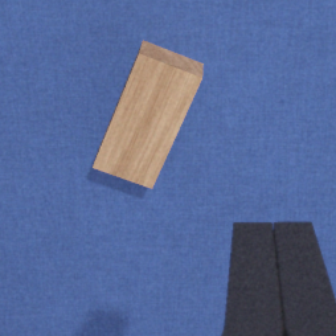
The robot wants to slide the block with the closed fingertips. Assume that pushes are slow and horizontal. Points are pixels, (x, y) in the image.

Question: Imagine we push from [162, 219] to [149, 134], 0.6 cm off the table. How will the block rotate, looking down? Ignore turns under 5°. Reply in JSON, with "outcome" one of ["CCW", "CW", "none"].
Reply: {"outcome": "none"}
